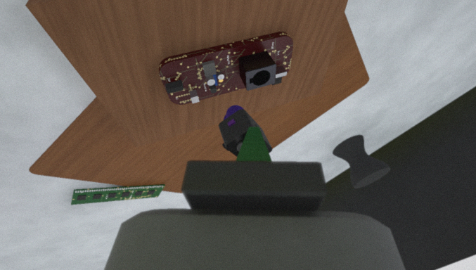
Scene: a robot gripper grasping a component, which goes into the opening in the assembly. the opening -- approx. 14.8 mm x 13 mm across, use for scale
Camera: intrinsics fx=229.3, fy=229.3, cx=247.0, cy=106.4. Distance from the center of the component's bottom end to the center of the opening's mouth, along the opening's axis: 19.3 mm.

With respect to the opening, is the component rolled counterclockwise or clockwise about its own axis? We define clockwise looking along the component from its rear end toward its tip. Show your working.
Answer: Across its tip, its midline runs from (226, 115) to (241, 105)
Matched to the opening, that would run from (225, 113) to (242, 108)
So it's rolled about 26° counterclockwise
=> Counterclockwise

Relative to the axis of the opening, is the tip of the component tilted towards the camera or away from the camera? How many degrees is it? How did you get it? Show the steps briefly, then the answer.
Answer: If it were straight, the component would be seen about 51° from end-on
It's seen about 46° from end-on
Its rear end leans 51 - 46 = 5° towards the camera, so its tip points away from the camera
=> 5° away

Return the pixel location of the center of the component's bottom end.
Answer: (234, 110)

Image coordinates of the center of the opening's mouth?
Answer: (261, 78)

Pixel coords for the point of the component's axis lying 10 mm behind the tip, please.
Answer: (239, 122)

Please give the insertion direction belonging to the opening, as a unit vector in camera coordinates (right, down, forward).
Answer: [-0.33, -0.71, 0.62]

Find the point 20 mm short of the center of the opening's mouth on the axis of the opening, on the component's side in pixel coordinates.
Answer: (273, 99)

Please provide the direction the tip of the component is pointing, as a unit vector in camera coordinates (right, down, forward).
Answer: [-0.33, -0.64, 0.69]

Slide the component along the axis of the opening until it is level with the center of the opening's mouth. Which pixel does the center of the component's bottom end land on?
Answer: (225, 89)

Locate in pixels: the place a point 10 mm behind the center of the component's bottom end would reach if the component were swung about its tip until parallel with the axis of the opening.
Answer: (239, 123)

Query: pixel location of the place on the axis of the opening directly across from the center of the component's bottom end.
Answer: (273, 98)
